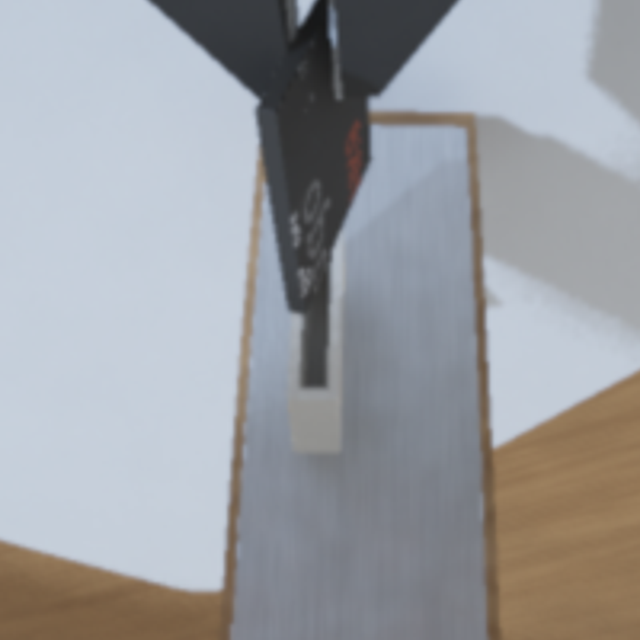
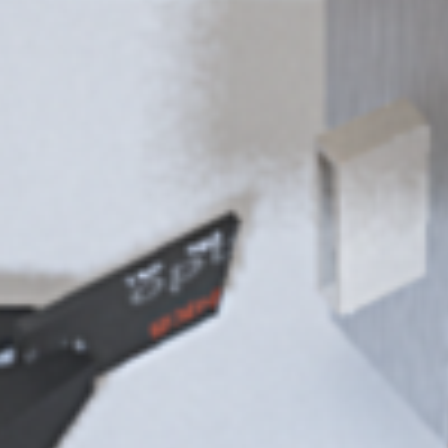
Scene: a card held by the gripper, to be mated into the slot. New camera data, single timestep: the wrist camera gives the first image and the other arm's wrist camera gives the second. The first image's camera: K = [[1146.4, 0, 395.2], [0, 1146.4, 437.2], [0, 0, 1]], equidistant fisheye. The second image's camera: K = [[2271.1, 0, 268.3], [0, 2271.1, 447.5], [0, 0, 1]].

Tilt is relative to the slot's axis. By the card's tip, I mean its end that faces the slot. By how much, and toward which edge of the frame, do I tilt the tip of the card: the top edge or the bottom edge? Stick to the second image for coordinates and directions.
2° toward the bottom edge
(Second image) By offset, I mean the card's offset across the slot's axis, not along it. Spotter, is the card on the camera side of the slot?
No
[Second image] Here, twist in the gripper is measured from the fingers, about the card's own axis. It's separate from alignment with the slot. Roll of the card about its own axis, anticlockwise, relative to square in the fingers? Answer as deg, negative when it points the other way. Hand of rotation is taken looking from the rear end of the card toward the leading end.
-17
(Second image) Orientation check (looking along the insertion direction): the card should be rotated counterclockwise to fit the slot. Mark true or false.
True
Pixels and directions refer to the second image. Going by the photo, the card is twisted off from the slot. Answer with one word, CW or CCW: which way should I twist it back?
CCW
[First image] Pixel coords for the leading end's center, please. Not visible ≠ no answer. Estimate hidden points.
[331, 232]
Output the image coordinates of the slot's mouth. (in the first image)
[316, 302]
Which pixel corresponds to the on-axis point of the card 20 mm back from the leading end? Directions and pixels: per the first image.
[319, 111]
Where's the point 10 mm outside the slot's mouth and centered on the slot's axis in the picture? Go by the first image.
[314, 254]
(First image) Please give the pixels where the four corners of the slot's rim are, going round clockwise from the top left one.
[307, 224], [333, 224], [327, 389], [298, 389]
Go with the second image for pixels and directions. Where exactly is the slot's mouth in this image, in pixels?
[327, 229]
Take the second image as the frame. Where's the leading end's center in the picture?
[226, 263]
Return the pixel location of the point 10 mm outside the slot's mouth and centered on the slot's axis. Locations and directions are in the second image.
[263, 260]
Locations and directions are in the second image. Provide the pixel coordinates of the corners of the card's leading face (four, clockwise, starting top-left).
[233, 208], [242, 221], [219, 314], [211, 302]
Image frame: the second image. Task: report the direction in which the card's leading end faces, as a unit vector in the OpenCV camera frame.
[0.82, -0.46, 0.35]
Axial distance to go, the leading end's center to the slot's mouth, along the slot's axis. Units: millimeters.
14.3 mm
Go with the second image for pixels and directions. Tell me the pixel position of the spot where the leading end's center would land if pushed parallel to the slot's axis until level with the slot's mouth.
[318, 219]
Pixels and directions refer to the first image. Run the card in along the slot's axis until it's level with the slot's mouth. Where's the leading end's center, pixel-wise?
[334, 303]
